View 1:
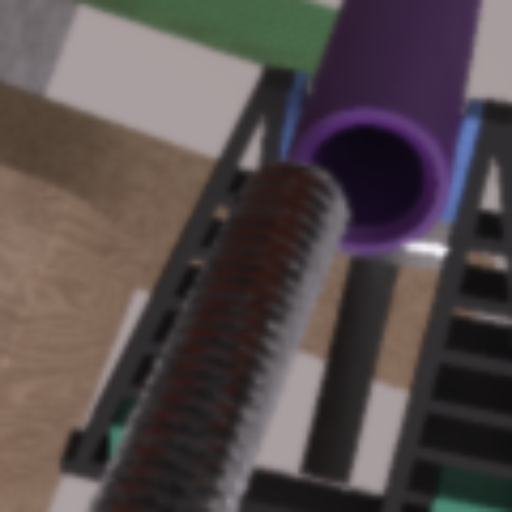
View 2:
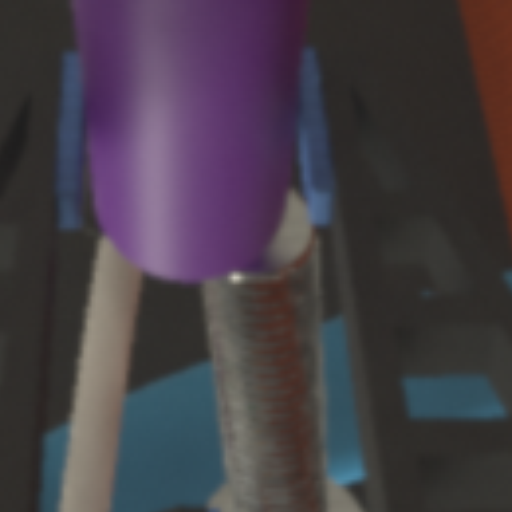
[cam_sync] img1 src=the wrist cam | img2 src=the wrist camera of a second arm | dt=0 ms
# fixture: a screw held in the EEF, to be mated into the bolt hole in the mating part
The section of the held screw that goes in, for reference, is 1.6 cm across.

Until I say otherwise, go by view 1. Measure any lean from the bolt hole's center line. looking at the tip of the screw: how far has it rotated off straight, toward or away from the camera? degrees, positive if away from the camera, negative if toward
-10°
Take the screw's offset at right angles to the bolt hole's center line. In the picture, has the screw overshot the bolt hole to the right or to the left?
It has overshot to the left.
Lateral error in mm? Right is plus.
-8.5 mm
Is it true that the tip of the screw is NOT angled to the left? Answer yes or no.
yes
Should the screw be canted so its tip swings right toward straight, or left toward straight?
Left
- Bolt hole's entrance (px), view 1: [363, 183]
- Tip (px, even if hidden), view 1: [294, 203]
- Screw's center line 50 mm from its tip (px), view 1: [184, 457]
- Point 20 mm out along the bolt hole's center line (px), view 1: [344, 253]
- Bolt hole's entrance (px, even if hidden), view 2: [191, 190]
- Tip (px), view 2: [256, 225]
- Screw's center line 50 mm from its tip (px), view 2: [273, 431]
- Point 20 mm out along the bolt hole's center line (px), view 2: [191, 265]
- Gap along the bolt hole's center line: 10.1 mm
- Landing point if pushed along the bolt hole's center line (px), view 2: [259, 186]
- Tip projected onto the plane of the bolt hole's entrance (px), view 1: [305, 170]
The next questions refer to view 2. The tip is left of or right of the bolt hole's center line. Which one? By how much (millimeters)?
Right, 8.4 mm
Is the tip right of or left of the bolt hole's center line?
Right
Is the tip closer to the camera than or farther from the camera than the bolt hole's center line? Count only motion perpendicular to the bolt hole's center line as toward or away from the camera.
Farther
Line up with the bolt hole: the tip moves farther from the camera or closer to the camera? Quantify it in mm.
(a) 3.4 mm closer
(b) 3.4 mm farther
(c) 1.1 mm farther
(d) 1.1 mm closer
d
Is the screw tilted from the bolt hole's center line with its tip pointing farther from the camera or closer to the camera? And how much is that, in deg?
Farther, 9 degrees
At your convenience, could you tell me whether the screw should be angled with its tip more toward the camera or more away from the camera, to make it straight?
Toward
